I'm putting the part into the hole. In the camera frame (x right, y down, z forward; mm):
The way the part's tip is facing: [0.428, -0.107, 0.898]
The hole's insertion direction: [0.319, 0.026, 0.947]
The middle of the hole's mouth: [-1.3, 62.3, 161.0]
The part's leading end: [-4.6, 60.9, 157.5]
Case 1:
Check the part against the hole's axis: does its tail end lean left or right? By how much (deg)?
Left, 6.9°
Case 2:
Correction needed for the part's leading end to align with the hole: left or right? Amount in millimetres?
Right, 2.0 mm
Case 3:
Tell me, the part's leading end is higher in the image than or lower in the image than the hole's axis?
Higher
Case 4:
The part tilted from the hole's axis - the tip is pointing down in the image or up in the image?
Up
